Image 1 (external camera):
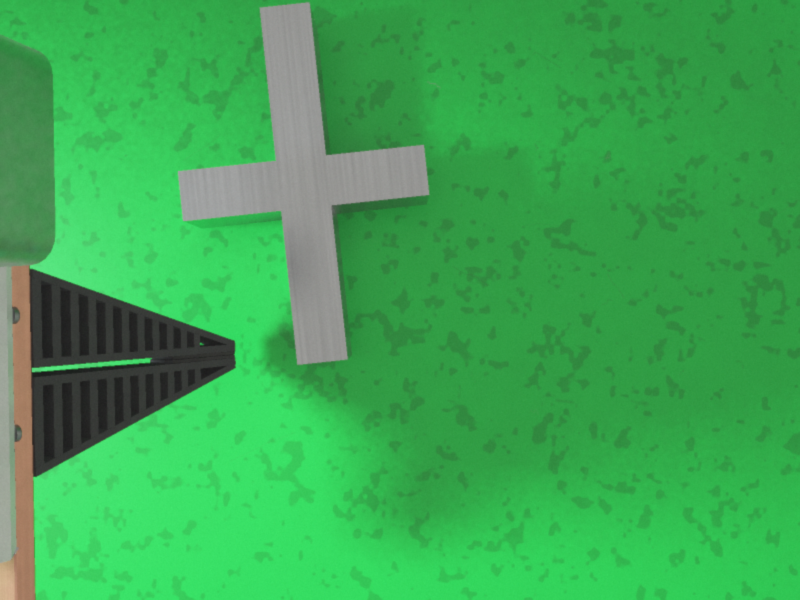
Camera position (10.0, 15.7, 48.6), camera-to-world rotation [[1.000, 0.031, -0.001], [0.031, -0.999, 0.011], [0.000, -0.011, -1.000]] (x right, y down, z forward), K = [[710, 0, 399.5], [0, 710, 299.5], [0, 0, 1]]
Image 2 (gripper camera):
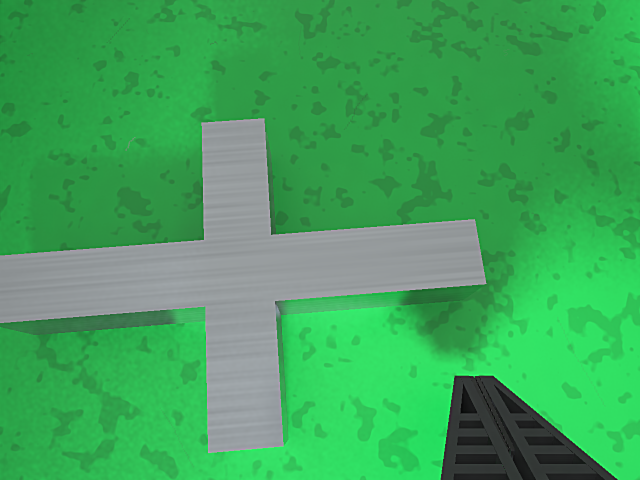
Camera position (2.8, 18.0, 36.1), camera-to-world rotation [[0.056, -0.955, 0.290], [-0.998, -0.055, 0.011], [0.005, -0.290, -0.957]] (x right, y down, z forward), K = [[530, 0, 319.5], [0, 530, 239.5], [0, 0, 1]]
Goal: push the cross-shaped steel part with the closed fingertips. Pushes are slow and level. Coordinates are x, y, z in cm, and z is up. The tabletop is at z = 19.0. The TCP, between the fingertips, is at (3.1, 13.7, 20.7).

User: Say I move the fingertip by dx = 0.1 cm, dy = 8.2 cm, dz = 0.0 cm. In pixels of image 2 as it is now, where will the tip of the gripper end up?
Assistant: (181, 374)

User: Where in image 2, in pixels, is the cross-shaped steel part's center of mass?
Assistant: (244, 279)

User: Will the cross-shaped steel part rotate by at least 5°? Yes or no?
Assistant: Yes
